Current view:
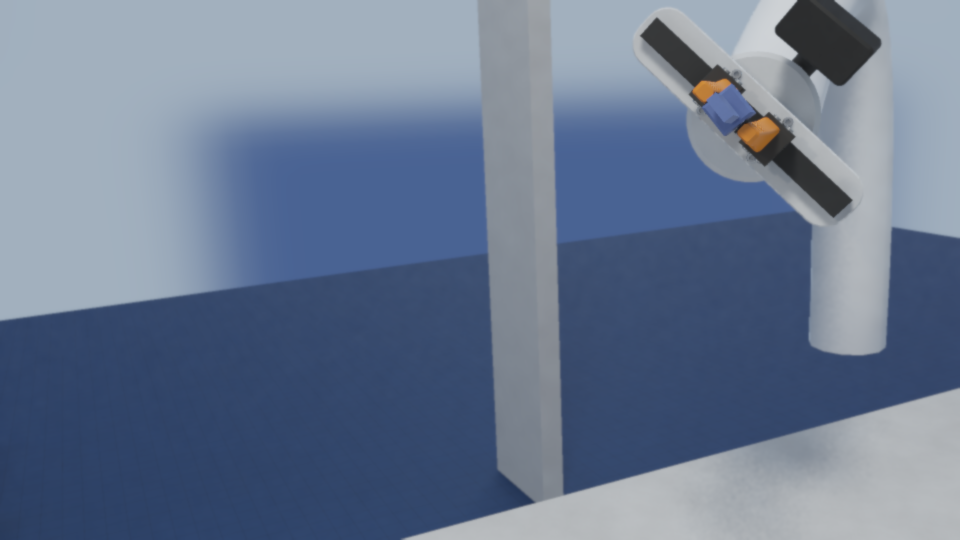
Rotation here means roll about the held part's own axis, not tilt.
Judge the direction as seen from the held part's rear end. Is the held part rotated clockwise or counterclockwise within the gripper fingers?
counterclockwise

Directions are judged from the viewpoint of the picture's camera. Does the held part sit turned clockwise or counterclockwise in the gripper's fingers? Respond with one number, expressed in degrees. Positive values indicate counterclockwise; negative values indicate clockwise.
-8

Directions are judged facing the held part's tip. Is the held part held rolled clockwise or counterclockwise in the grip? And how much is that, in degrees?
8° clockwise

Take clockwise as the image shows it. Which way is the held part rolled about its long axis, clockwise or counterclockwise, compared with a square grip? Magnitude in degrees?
8° clockwise
